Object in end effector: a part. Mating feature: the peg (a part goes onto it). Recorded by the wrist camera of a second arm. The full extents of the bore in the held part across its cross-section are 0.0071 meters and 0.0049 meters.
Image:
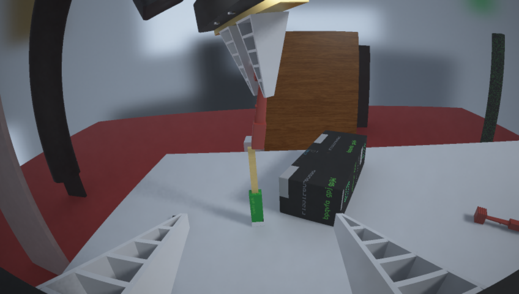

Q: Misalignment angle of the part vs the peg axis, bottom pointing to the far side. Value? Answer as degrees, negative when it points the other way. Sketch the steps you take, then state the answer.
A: If it were straight, the part would be seen about 68° from end-on
It's seen about 59° from end-on
Its top leans 68 - 59 = 9° to the near side, so its bottom points to the far side
=> 9

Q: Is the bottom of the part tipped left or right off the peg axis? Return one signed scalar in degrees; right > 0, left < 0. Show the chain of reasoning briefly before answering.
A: Bottom at (257, 147)
30 mm back along its center line: (260, 116)
If it were straight, that would be at (254, 114)
The difference has a component of 5.0 px right
At about 1.18 px/mm, that's 5.0 / 1.18 = 4.2 mm
Its top leans asin(4.2 / 30) = 8° that way, so its bottom points left
=> -8
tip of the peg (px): (251, 147)
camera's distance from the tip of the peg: 22.1 cm
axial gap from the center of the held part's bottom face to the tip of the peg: 1.5 mm
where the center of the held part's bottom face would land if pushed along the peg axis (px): (257, 148)
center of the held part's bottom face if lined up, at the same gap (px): (251, 145)
